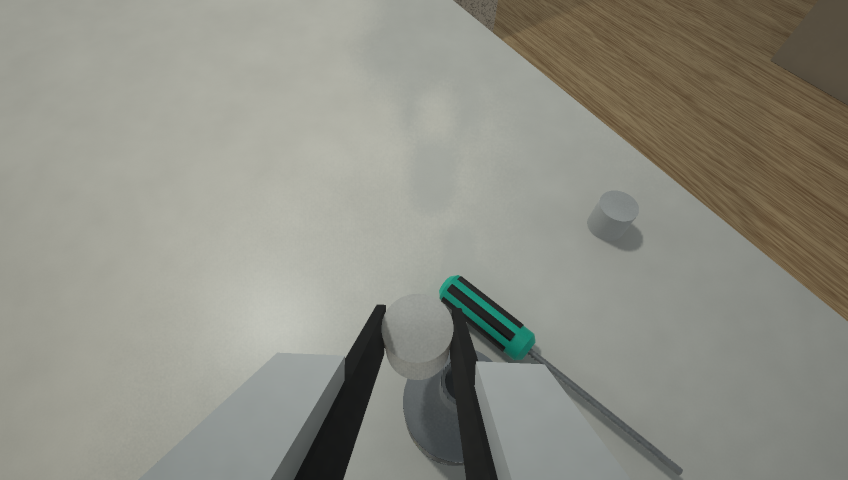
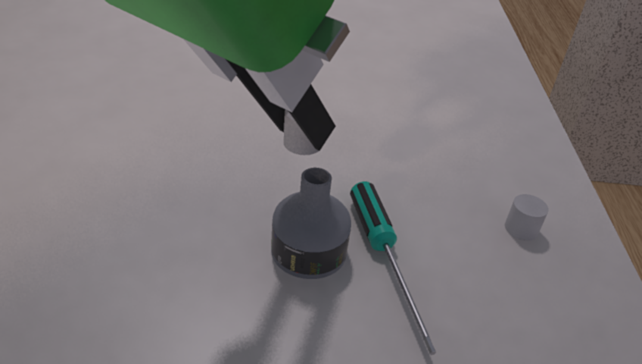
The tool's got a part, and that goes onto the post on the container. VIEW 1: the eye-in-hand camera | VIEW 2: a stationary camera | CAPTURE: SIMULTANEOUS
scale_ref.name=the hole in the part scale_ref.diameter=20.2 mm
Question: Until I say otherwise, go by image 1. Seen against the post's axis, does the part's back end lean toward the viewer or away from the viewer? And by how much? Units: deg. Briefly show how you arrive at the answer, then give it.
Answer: If it were straight, the part would be seen about 17° from end-on
It's seen about 17° from end-on
Its back end leans 17 - 17 = 0°
Final answer: 0°

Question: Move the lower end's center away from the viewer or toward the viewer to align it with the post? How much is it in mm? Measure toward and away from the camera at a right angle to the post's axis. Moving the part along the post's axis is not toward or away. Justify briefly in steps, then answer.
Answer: Image 1: lower end at (417, 347), post at (464, 381)
Image 2: lower end at (303, 143), post at (316, 176)
Let g be the gap along the axis, d the offset away from image 1's camera, and s the offset to the right in image 1
s ≈ -19.6 mm
In image 1 it looks 4.1 mm out along the axis: 0.25 g + 0.94 d + 0.23 s = 4.1
In image 2 it looks 18.7 mm out along the axis: 0.79 g + 0.46 d - 0.41 s = 18.7
Solving: g = 9.7 mm, d = 6.6 mm
Final answer: toward, 6.6 mm
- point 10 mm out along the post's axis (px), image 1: (467, 374)
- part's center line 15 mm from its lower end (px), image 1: (417, 334)
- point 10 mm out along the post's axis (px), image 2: (318, 162)
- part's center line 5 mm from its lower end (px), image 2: (303, 136)
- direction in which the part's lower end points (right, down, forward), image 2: [-0.09, 0.78, 0.62]
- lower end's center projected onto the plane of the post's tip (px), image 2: (302, 156)
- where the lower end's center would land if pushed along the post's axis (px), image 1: (417, 355)

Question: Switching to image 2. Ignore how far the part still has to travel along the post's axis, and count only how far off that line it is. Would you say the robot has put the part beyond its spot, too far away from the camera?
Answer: Yes

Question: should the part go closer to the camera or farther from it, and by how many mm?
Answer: closer to the camera, 18.1 mm
